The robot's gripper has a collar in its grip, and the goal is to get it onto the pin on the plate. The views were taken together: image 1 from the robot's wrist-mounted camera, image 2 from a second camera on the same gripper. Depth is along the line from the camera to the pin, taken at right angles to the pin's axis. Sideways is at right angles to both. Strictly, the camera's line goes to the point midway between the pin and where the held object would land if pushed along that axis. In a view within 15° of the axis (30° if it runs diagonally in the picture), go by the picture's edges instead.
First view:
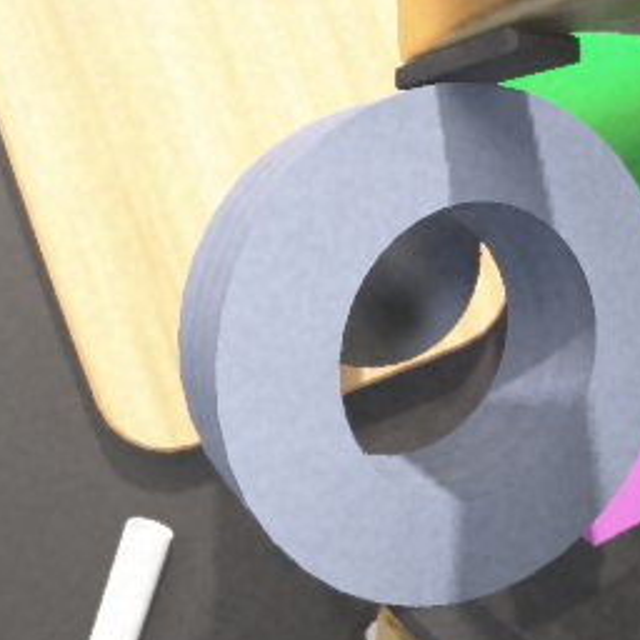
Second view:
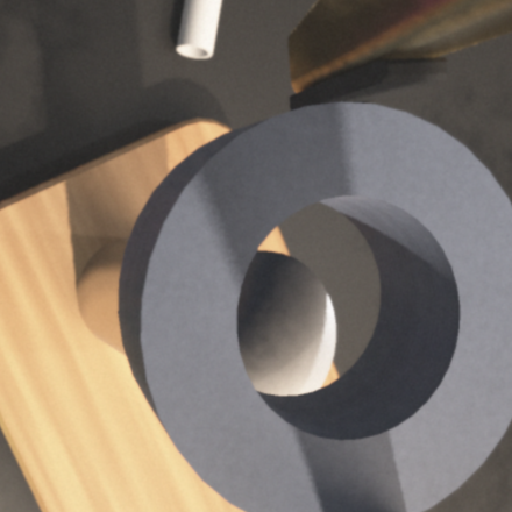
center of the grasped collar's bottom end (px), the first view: (400, 331)
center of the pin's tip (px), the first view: (376, 255)
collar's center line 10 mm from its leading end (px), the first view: (458, 349)
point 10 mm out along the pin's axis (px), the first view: (407, 262)
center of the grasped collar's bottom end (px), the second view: (290, 296)
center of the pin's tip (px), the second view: (263, 338)
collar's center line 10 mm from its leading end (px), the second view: (335, 311)
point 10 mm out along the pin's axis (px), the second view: (314, 355)
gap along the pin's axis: 7.3 mm
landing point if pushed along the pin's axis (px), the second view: (256, 288)
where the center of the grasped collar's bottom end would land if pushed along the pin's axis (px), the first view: (379, 320)

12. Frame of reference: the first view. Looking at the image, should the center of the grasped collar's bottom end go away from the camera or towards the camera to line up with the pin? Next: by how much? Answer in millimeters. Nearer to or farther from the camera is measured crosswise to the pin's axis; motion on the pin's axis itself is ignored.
towards, 2.6 mm

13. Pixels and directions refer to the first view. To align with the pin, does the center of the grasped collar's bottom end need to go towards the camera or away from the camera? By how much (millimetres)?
towards, 2.6 mm

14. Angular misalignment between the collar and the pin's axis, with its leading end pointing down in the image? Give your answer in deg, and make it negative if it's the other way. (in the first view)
4

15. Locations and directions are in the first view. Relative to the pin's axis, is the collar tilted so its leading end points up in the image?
no

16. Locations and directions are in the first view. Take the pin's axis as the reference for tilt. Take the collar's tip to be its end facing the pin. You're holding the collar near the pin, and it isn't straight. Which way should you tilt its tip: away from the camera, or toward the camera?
away

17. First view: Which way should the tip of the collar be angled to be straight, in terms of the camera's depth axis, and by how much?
Away from the camera, 9°
